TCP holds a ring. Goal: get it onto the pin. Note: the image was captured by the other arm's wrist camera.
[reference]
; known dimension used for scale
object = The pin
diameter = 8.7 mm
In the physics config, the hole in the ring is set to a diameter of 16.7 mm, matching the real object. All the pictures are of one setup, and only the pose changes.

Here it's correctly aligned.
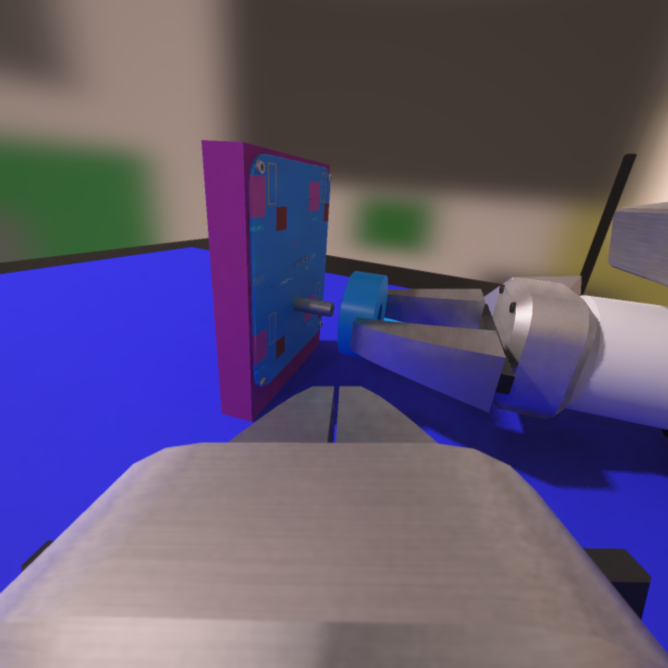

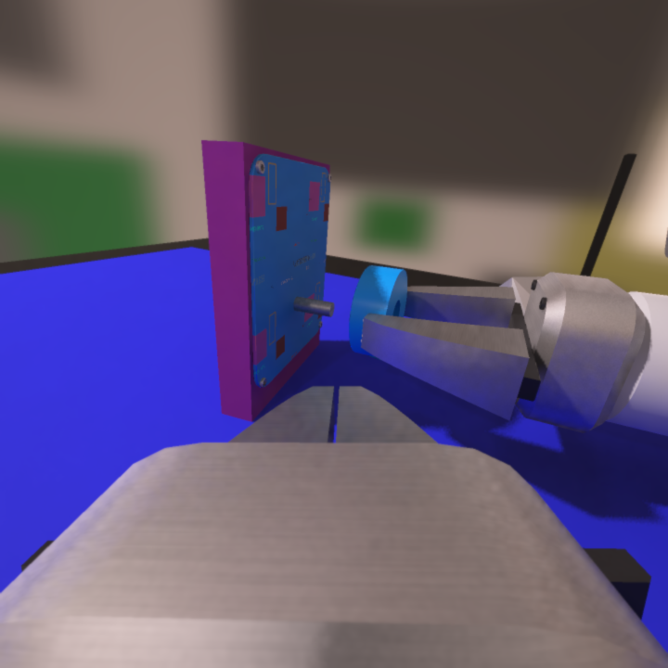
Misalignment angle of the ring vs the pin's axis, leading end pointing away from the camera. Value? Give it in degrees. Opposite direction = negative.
6
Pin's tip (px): (332, 309)
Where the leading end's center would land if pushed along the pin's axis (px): (329, 303)
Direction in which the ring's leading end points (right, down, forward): [-0.91, -0.20, 0.35]
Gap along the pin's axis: 20.2 mm

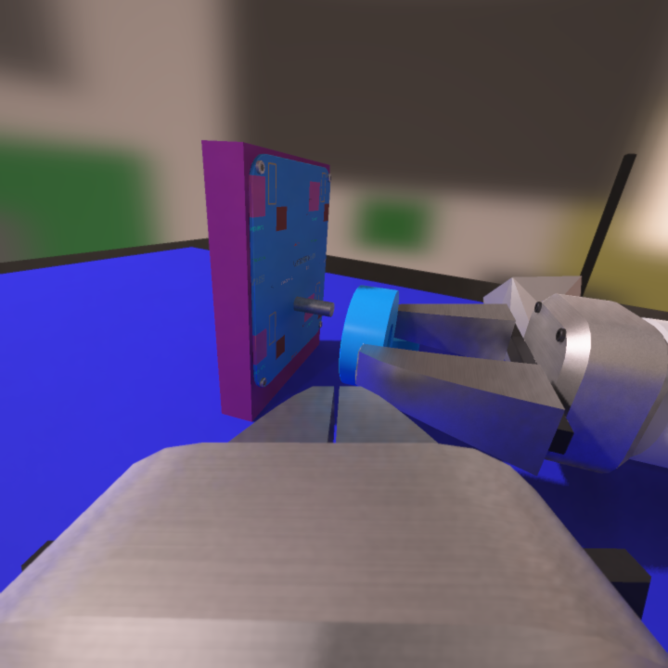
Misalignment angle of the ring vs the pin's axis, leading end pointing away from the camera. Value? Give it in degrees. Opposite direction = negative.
0
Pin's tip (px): (332, 309)
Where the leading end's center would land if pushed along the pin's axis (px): (312, 326)
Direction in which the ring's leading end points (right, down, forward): [-0.95, -0.18, 0.25]
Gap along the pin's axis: 20.8 mm

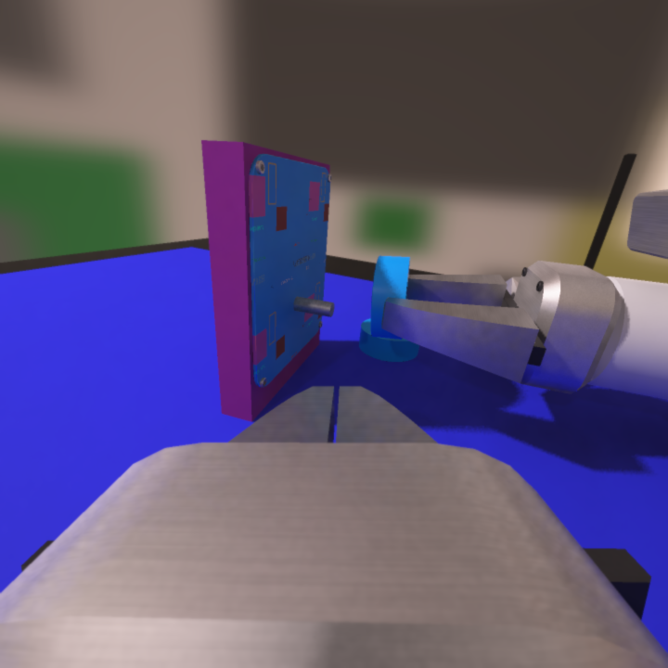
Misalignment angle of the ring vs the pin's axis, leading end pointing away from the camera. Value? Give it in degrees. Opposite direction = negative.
-3
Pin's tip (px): (332, 309)
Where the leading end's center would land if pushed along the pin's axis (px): (340, 291)
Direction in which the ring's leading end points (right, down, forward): [-0.97, -0.10, 0.21]
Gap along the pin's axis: 22.4 mm

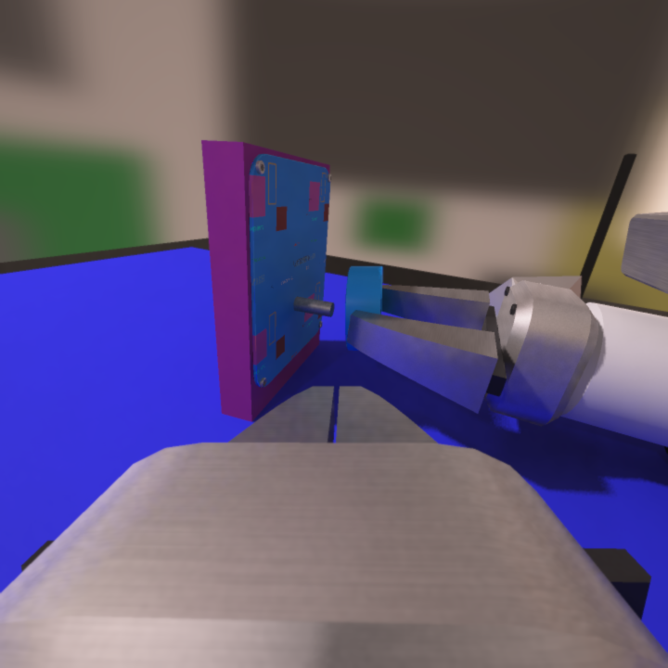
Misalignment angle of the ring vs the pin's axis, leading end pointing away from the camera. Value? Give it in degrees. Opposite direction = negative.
-6
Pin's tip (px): (332, 309)
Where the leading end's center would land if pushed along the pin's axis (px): (332, 305)
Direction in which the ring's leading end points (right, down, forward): [-0.99, -0.04, 0.15]
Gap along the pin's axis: 10.6 mm

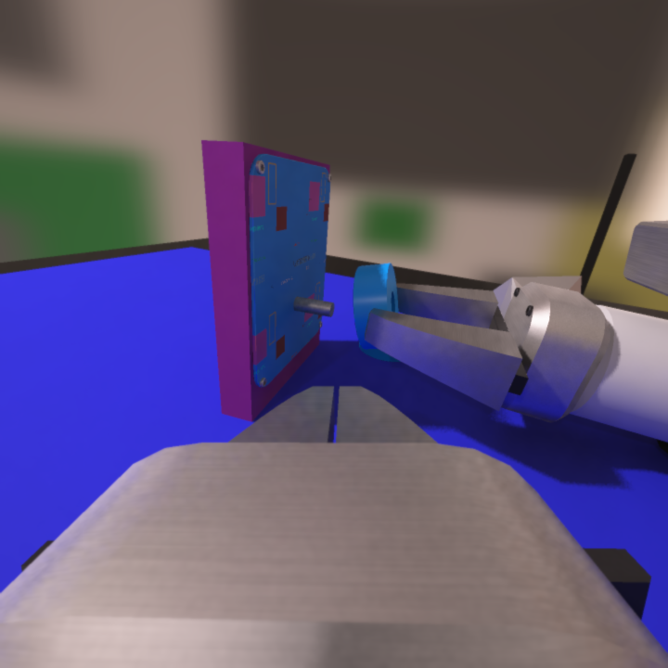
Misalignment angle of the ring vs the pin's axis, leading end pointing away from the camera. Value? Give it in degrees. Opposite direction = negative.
2
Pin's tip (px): (332, 309)
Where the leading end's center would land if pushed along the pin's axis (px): (334, 303)
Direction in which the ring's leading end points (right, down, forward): [-0.95, 0.04, 0.30]
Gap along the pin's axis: 17.2 mm

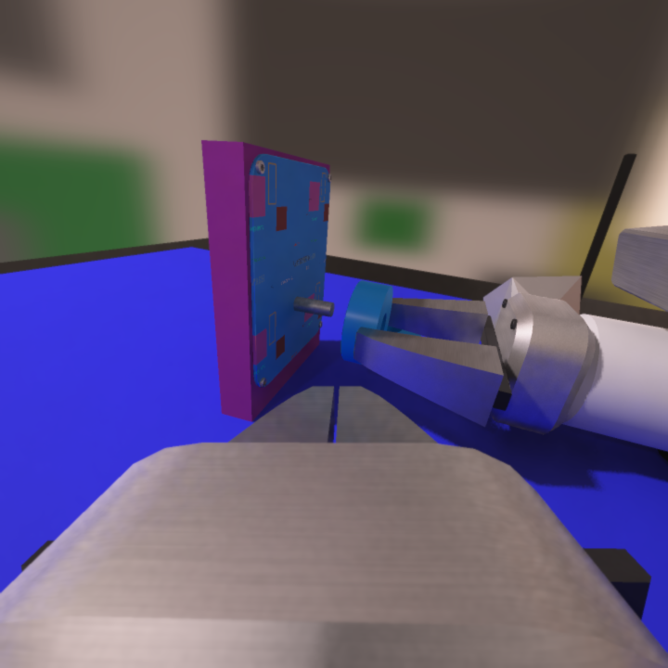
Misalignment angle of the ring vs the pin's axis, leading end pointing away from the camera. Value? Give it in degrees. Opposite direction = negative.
1
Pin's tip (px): (332, 309)
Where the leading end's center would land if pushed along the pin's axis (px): (333, 316)
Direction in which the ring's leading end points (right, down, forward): [-0.94, -0.22, 0.26]
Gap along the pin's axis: 12.9 mm

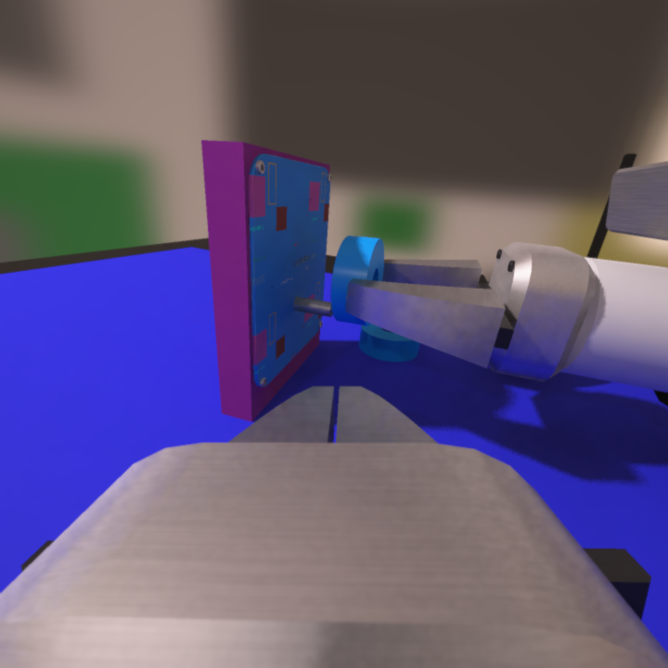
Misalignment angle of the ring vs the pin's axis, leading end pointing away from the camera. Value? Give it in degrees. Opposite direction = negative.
2
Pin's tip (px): (332, 309)
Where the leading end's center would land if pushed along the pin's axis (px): (335, 278)
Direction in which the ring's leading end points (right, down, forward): [-0.95, -0.17, 0.28]
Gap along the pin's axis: 5.2 mm
